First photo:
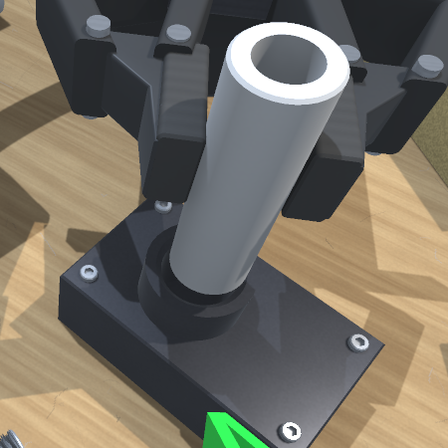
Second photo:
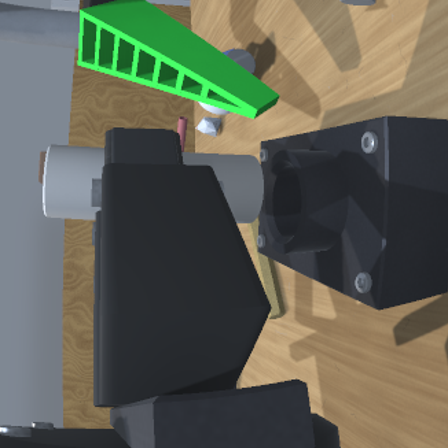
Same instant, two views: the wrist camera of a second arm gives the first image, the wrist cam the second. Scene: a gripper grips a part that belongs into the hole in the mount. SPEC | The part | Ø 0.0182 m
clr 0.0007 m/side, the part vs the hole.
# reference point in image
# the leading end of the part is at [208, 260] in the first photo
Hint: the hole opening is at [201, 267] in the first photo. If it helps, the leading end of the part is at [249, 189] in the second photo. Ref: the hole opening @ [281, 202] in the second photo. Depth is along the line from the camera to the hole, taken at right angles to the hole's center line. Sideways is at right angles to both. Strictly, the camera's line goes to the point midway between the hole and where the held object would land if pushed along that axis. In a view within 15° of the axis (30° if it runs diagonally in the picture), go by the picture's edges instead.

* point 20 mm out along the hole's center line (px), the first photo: [224, 216]
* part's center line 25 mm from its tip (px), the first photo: [238, 186]
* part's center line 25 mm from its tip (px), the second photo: [157, 186]
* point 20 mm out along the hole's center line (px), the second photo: [210, 203]
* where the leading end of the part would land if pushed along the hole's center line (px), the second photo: [278, 188]
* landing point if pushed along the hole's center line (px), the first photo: [199, 281]
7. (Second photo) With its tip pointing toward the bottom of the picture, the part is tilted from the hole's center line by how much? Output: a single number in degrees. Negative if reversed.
+1
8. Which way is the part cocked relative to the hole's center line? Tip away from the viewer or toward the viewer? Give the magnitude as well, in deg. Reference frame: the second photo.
2° away
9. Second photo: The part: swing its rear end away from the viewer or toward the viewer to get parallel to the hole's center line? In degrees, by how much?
2° away
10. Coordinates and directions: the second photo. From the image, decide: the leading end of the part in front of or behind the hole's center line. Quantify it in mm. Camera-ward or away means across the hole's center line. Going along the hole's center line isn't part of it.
1.8 mm behind
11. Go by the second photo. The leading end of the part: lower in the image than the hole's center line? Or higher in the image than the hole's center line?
higher
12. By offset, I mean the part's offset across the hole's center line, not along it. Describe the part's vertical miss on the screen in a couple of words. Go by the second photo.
Too far up
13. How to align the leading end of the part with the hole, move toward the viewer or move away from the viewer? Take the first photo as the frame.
away
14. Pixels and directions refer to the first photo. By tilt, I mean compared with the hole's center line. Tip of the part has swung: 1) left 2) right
2
